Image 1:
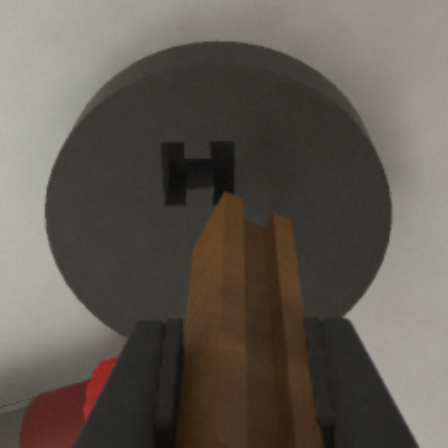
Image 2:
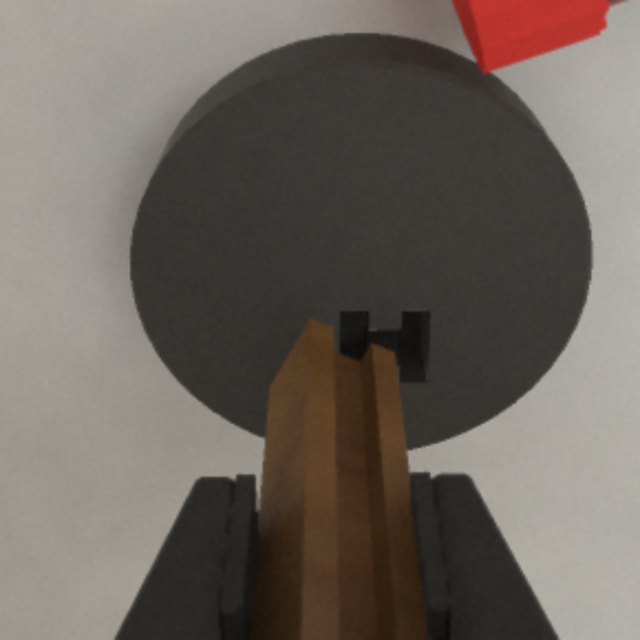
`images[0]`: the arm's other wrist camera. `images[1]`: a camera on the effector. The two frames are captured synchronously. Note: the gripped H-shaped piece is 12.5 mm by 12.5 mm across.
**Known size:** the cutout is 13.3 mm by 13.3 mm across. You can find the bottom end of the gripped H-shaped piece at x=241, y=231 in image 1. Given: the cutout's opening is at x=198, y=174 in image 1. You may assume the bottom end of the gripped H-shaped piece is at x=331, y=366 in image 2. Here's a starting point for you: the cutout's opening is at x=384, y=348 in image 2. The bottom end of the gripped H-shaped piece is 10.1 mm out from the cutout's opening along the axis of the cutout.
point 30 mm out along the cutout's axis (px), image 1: x=185, y=286
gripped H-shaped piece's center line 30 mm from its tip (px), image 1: x=243, y=375
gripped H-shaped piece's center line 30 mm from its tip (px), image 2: x=334, y=567
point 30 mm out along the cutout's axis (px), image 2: x=402, y=519
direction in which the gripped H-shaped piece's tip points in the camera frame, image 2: [0.00, -0.38, 0.93]
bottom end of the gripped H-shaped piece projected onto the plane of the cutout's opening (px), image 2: x=331, y=320
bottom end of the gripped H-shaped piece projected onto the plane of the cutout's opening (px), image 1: x=241, y=198
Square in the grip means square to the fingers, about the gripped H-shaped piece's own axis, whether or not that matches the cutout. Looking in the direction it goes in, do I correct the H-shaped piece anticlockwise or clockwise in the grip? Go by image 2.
anticlockwise
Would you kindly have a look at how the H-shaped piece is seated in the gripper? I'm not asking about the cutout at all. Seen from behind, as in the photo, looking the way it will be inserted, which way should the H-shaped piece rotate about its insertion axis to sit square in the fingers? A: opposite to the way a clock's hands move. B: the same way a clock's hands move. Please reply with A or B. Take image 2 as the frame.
A
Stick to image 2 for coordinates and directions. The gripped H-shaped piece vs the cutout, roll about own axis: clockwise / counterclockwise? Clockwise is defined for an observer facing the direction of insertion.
clockwise
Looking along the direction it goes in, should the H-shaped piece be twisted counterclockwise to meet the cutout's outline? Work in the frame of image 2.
Yes.
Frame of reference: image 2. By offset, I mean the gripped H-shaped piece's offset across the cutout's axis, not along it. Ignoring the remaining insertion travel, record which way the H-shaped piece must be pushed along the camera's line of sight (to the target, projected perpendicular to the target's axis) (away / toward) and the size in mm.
Away, 5.7 mm
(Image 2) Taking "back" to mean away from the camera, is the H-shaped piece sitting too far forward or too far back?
too far forward
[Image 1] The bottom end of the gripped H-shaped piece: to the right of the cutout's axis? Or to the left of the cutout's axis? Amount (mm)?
right, 8.2 mm
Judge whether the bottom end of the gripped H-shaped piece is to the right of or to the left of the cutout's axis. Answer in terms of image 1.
right
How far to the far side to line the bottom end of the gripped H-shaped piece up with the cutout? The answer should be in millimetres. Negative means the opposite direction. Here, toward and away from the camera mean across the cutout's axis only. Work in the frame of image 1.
-4.8
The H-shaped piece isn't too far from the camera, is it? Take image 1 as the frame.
Yes, it is.
